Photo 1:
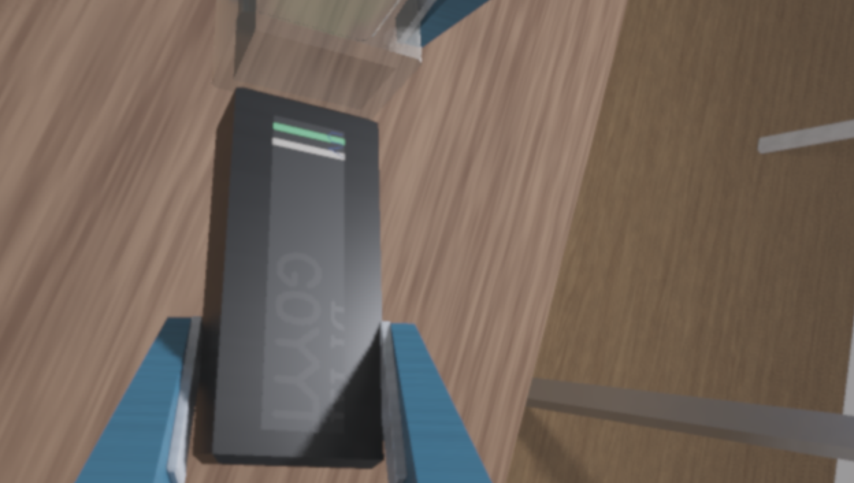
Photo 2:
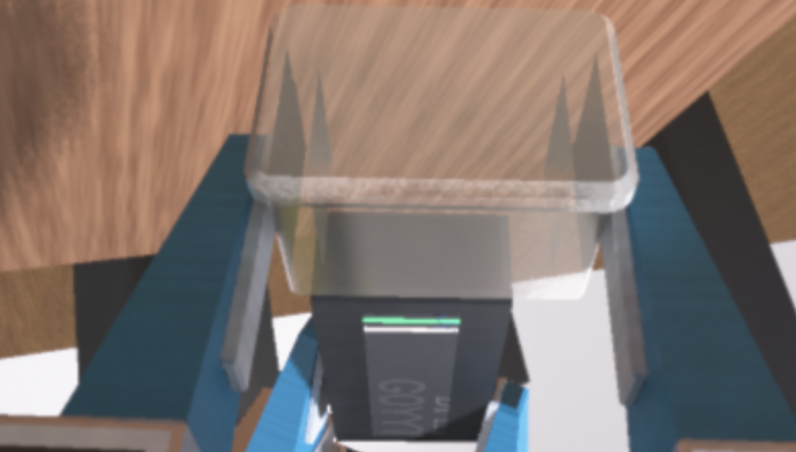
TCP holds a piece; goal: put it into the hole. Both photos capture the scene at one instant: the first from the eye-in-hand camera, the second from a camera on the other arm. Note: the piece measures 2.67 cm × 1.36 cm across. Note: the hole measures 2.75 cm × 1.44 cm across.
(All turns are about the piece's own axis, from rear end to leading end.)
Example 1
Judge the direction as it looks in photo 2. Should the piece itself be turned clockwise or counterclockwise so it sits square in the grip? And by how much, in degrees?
clockwise, 21°
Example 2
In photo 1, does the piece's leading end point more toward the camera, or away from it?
away
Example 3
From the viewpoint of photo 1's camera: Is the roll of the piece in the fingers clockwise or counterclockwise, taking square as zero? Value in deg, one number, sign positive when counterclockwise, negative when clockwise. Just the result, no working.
-21
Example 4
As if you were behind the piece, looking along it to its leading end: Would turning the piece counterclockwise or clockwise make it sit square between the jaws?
counterclockwise
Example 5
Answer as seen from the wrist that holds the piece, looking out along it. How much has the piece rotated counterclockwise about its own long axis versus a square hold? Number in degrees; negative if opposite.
-21
